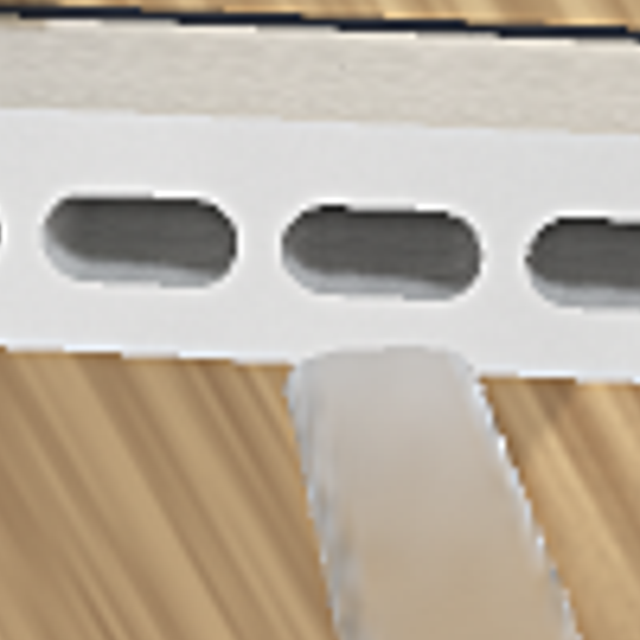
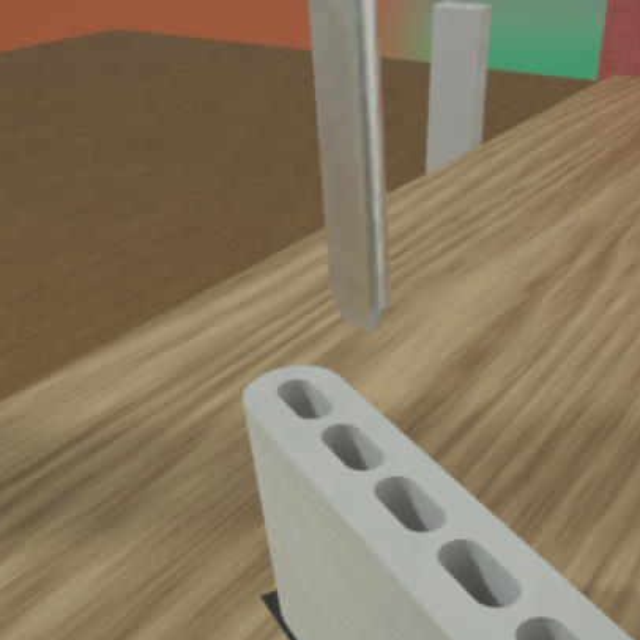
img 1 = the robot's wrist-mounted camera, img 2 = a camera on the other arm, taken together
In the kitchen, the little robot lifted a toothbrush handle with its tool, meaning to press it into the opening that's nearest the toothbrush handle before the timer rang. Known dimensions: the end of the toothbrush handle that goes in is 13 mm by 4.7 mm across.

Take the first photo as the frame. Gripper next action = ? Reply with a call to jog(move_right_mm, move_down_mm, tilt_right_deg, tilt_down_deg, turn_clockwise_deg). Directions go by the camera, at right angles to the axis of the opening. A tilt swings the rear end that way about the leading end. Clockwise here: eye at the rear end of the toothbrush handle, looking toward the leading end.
jog(0.2, -3.6, -6, -5, 5)
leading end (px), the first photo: [374, 367]
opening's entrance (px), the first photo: [381, 253]
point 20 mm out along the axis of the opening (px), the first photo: [378, 309]
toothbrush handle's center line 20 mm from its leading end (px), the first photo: [406, 468]
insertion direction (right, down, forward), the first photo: [0.15, -0.10, 0.98]
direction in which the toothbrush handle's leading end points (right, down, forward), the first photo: [0.04, -0.18, 0.98]
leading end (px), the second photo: [361, 322]
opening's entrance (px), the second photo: [352, 446]
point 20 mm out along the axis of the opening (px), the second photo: [341, 340]
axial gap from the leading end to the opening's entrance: 22.1 mm
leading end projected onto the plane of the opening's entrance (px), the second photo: [371, 439]
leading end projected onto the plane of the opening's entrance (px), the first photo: [377, 299]
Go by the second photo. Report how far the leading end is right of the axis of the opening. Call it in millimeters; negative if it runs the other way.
3.3
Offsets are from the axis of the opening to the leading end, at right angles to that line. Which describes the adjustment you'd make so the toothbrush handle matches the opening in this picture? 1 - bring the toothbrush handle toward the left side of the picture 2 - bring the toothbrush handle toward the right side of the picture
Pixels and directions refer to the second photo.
1
